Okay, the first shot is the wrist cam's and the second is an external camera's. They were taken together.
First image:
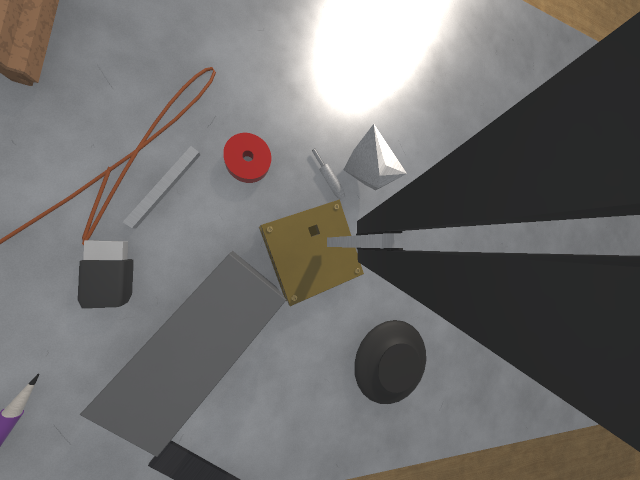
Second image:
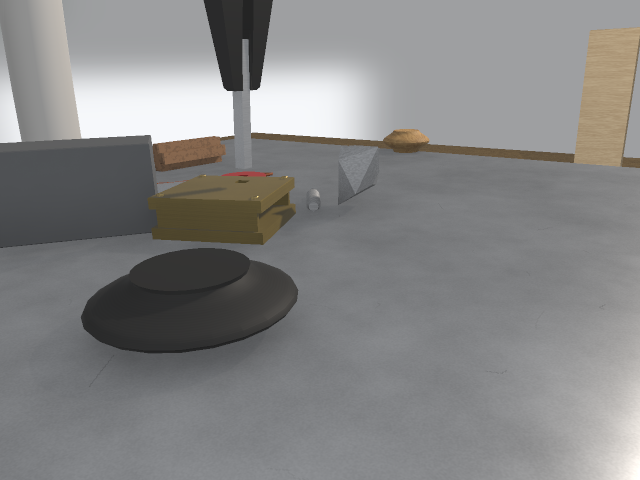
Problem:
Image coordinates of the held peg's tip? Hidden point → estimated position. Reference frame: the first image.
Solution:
(331, 242)
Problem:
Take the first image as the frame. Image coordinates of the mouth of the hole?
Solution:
(314, 230)
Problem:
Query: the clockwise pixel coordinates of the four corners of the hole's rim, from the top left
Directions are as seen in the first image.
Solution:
(307, 227), (317, 224), (320, 233), (311, 237)
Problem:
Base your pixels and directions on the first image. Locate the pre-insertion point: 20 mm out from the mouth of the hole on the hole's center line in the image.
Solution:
(321, 229)
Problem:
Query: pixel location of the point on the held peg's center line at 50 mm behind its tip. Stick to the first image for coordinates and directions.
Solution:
(361, 241)
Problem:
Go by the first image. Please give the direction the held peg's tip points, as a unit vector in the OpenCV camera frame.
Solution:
[-0.34, 0.02, 0.94]
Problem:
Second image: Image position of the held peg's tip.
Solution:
(243, 167)
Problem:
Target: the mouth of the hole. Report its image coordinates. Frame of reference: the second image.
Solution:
(242, 181)
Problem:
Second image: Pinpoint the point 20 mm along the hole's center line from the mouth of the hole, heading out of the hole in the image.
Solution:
(240, 152)
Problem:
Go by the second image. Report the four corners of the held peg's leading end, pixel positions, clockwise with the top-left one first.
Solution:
(235, 167), (243, 166), (252, 167), (244, 169)
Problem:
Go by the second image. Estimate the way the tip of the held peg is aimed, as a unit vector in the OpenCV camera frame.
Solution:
[-0.01, 0.95, 0.32]
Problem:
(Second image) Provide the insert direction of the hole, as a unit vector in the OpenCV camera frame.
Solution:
[0.03, 0.95, 0.30]
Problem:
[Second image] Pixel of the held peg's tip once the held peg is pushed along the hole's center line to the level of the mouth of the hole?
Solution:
(245, 185)
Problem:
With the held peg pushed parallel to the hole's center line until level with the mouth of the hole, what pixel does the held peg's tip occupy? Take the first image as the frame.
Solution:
(326, 242)
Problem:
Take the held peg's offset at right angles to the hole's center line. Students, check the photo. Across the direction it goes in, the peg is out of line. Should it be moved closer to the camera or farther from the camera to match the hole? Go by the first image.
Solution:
Closer
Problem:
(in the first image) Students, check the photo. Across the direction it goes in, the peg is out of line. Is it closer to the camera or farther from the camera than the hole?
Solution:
Farther
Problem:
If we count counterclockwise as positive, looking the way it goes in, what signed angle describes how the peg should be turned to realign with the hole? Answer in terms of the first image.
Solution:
18.4°
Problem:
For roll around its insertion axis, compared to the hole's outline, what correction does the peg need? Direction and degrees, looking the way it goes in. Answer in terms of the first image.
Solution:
Counterclockwise 18.4°
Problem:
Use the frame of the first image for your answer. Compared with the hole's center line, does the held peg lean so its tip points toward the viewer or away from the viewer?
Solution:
toward
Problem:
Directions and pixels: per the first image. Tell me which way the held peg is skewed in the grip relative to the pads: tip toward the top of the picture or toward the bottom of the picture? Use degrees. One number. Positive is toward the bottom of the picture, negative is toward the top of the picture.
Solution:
0.0
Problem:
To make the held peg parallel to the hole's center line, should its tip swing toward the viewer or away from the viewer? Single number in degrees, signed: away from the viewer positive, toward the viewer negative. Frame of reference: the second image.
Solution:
-1.3
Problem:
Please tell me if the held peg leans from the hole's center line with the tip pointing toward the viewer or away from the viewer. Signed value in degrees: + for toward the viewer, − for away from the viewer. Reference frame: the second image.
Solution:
-1.3
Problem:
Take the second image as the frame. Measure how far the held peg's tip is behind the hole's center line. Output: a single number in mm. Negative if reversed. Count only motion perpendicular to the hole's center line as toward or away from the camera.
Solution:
-15
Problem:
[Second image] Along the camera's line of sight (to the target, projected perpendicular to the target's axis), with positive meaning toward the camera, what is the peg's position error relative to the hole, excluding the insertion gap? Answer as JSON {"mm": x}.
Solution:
{"mm": 15}
